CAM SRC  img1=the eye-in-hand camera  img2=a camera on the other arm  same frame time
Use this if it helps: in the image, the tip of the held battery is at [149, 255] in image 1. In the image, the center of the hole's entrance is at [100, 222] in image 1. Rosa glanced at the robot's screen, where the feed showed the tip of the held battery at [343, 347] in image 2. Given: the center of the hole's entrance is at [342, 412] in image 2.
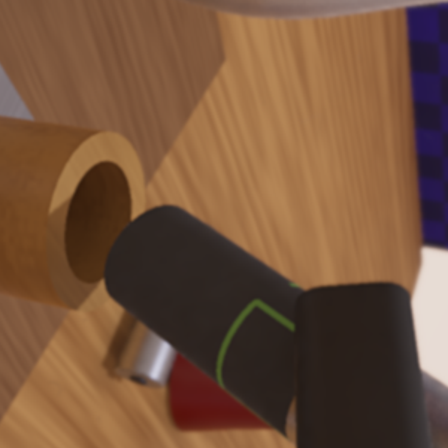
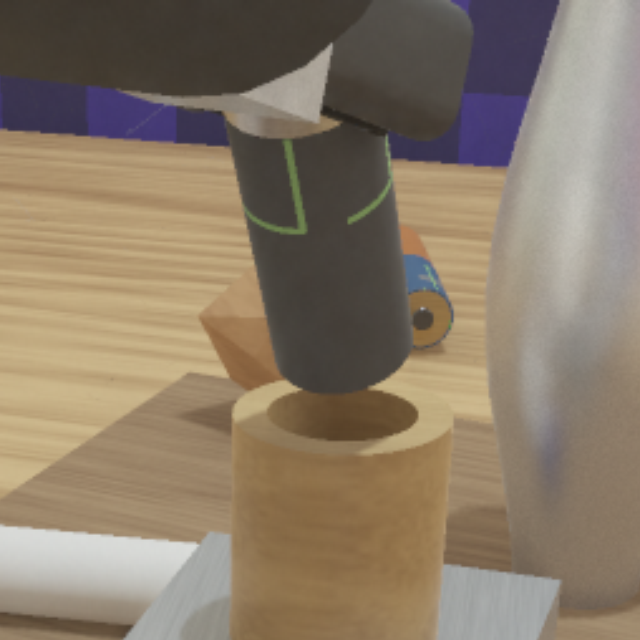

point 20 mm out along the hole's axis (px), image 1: [196, 240]
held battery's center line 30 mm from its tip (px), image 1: [264, 339]
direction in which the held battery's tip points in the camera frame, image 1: [-0.73, -0.46, 0.50]
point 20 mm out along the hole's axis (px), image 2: [348, 286]
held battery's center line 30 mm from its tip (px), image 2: [315, 183]
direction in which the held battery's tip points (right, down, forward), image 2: [0.22, 0.58, 0.78]
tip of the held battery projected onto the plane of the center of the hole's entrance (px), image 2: [340, 423]
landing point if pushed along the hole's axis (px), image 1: [92, 244]

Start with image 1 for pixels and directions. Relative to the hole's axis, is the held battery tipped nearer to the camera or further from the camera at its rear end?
nearer

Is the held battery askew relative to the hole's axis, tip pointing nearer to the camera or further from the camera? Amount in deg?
further, 16 degrees

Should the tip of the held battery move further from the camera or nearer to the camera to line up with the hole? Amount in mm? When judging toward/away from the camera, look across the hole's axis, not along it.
further, 1 mm

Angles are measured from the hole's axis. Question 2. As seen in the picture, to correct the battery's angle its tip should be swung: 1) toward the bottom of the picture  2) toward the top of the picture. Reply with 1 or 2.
1

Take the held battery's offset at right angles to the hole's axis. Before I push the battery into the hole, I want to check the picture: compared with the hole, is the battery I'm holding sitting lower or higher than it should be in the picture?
lower

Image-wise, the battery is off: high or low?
Low

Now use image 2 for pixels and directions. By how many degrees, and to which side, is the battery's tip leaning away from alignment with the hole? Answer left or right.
9 degrees, right

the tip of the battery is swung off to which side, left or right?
right

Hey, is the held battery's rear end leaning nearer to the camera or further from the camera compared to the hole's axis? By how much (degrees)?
nearer, 23 degrees

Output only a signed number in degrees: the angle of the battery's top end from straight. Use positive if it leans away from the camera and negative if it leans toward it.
-23
